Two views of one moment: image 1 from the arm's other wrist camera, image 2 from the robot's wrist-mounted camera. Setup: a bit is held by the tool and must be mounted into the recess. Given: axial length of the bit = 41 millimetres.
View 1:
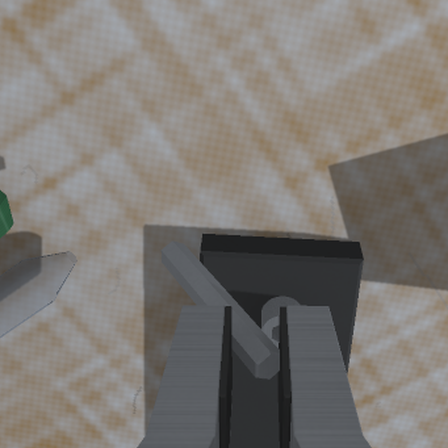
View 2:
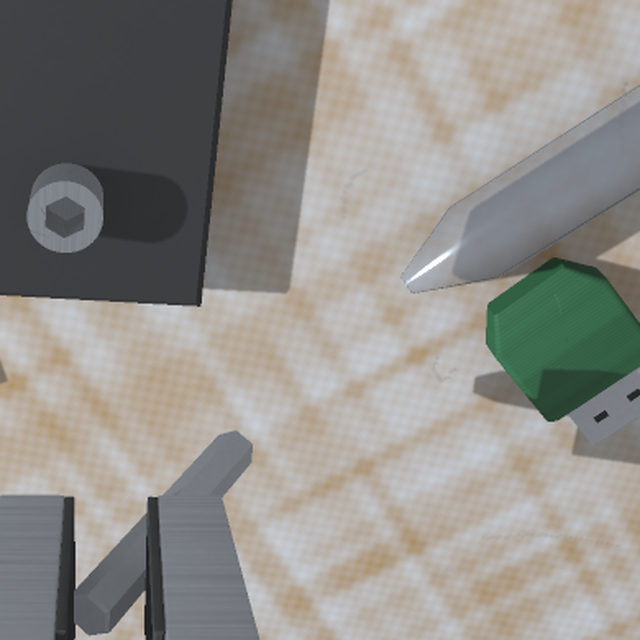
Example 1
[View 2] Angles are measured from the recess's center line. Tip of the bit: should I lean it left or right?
Left.

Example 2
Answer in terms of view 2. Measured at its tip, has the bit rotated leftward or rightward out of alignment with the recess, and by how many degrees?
Rightward, 29°

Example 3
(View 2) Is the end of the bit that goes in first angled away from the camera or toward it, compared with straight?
away

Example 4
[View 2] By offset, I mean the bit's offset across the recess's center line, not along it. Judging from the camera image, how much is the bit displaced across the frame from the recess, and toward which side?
21.5 mm toward the right

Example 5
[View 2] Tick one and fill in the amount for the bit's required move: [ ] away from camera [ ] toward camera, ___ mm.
Toward camera, 31.0 mm

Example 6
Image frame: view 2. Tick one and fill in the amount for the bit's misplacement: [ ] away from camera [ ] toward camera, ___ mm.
Away from camera, 31.0 mm

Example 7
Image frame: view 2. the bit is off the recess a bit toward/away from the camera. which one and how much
away, 31.0 mm
